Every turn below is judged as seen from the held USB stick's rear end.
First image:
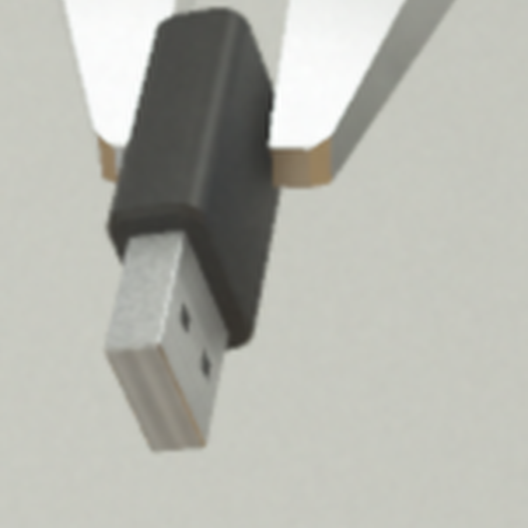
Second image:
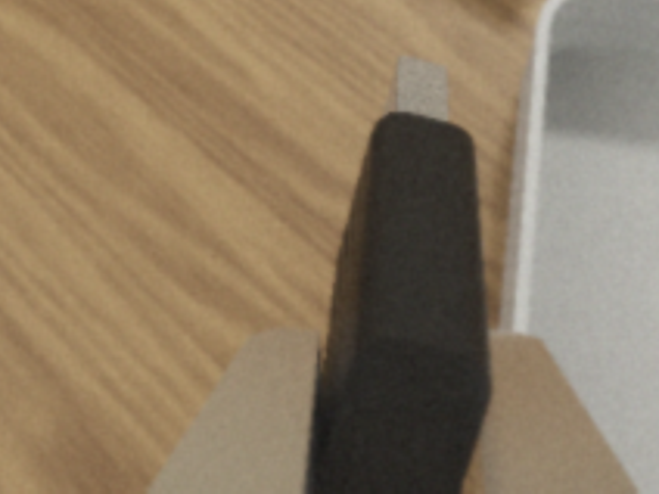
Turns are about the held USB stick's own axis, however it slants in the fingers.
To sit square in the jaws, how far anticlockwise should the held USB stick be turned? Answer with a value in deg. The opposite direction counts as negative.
13.7

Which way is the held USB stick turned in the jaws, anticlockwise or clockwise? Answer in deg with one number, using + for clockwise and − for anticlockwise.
13.7
